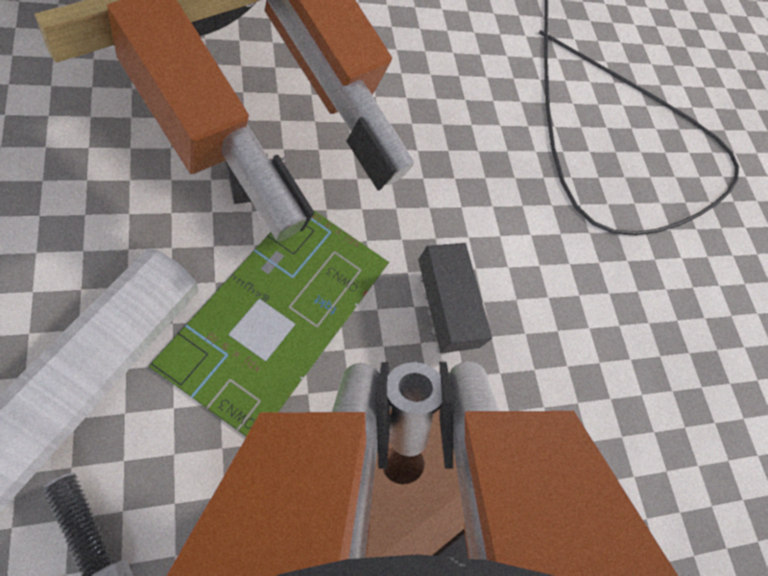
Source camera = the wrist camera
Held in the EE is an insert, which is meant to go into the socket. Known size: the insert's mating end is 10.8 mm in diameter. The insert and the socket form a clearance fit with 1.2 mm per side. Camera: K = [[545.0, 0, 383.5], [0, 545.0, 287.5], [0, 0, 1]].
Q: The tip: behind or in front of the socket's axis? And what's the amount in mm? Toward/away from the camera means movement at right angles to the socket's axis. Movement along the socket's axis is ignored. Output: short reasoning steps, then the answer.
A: Tip at (408, 437), socket at (403, 463)
Gap along the axis ≈ 23.4 mm
Pushed straight in, it lands at (410, 476)
Its miss has a component of 13.0 px toward the viewer
Scale that way ≈ 3.11 px/mm
Offset = 13.0 / 3.11 = 4.2 mm
=> 4.2 mm in front

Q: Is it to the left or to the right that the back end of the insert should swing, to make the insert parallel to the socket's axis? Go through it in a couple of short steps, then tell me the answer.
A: Tip at (408, 437)
20 mm back along its center line: (414, 396)
If it were straight, that would be at (407, 396)
The difference has a component of 7.2 px to the right
At about 4.08 px/mm, that's 7.2 / 4.08 = 1.8 mm
Its back end leans asin(1.8 / 20) = 5° that way, so its tip points to the left
=> Left

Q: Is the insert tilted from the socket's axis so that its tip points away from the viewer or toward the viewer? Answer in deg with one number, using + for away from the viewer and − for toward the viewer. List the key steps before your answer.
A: Tip at (408, 437)
20 mm back along its center line: (414, 396)
If it were straight, that would be at (407, 396)
The difference has a component of 0.2 px toward the viewer
At about 3.48 px/mm, that's 0.2 / 3.48 = 0.1 mm
Its back end leans asin(0.1 / 20) = 0° that way
=> 0
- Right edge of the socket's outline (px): (424, 463)
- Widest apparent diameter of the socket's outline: 43 px
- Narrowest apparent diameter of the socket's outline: 40 px
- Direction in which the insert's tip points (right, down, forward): [-0.04, 0.70, 0.71]
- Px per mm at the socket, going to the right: 3.3
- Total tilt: 5°
